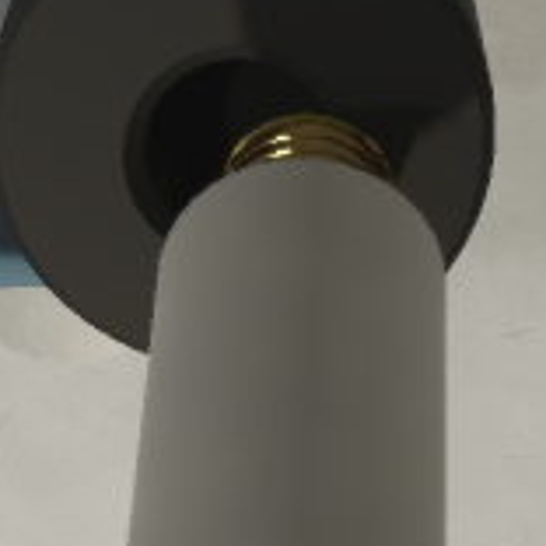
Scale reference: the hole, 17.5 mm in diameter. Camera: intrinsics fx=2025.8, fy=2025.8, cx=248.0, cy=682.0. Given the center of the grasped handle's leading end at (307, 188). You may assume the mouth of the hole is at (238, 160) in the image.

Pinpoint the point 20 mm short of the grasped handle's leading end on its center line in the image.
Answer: (300, 309)
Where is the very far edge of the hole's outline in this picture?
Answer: (237, 249)
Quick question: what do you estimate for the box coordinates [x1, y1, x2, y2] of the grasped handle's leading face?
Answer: [227, 114, 387, 258]
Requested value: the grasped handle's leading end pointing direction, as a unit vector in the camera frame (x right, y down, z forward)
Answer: [0.05, -0.68, 0.73]
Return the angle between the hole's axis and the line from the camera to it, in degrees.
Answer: 23
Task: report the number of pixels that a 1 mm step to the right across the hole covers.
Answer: 11.1
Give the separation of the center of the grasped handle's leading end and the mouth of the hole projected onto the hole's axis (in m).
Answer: 0.0020
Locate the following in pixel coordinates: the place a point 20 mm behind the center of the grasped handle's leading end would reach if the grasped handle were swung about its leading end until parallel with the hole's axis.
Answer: (308, 289)
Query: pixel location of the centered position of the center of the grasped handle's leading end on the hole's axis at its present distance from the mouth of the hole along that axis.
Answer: (238, 168)
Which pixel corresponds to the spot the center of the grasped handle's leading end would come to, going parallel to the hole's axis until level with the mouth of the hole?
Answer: (307, 179)
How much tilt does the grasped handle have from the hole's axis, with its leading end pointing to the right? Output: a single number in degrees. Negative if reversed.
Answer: 2
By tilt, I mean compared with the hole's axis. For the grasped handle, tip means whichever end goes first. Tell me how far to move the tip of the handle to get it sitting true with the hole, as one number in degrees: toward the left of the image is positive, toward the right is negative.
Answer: 2°
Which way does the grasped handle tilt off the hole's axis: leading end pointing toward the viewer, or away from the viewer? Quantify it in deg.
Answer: 5 deg toward
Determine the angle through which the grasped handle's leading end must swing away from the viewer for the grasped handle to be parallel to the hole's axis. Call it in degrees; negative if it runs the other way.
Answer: 5
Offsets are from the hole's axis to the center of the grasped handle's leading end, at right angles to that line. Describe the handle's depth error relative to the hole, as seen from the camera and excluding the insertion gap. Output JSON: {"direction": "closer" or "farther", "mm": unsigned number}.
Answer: {"direction": "farther", "mm": 1.7}
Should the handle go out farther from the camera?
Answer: No
